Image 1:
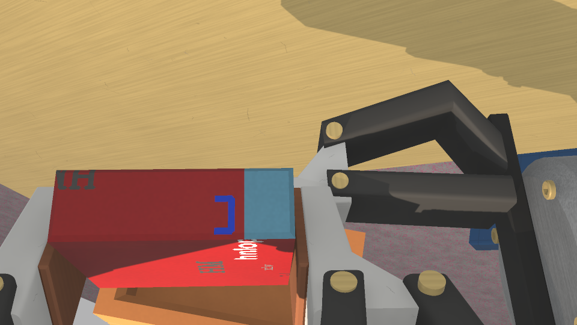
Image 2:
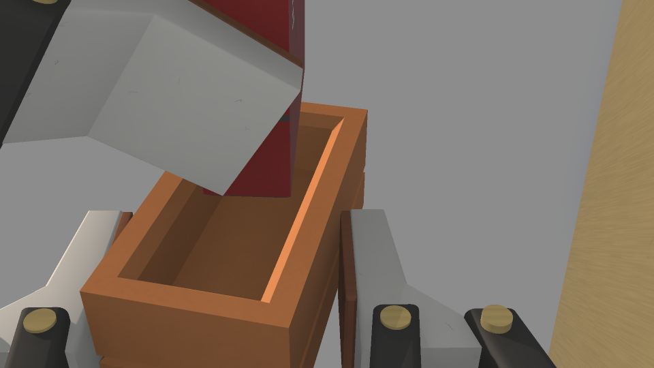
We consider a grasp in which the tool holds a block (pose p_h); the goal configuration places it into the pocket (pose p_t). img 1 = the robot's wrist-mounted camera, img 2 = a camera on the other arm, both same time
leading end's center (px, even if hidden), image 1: [195, 258]
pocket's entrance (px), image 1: [233, 271]
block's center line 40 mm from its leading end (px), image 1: [173, 202]
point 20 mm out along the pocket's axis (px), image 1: [230, 251]
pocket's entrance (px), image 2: [247, 185]
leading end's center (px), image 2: [261, 127]
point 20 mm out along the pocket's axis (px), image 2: [240, 83]
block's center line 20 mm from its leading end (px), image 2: [257, 23]
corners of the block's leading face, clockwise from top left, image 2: [242, 73], [299, 75], [285, 197], [210, 195]
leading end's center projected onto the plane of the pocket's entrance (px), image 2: [262, 157]
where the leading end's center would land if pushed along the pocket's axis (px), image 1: [197, 265]
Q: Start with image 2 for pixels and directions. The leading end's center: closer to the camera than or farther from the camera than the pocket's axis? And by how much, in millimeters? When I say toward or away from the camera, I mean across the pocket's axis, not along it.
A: farther, 8.4 mm
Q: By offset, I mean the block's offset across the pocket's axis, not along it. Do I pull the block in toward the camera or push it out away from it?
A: Pull it in toward the camera, 8.4 mm.
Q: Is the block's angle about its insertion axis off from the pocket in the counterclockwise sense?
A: Yes.
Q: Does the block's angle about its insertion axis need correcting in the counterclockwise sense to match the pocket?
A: No.
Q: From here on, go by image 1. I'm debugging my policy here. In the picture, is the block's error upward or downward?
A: Upward
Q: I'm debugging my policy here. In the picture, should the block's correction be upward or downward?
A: Downward
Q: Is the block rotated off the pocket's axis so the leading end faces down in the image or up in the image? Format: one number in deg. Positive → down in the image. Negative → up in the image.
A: +1
